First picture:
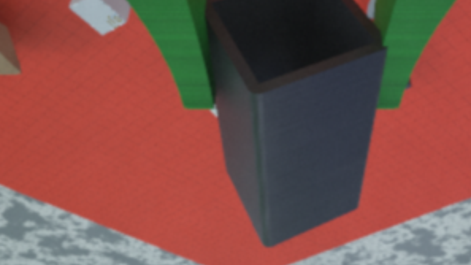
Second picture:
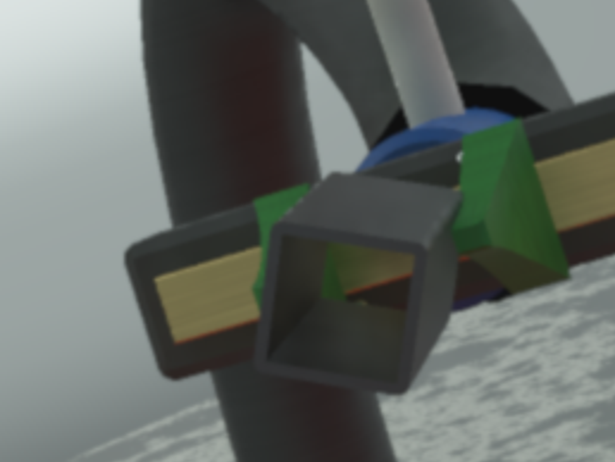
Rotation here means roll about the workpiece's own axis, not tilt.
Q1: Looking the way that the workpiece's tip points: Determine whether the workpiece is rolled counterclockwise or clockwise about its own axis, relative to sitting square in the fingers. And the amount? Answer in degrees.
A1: Counterclockwise, 25.8°
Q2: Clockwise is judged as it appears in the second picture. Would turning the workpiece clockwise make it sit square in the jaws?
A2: No
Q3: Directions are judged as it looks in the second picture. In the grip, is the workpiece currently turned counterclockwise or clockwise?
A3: Clockwise
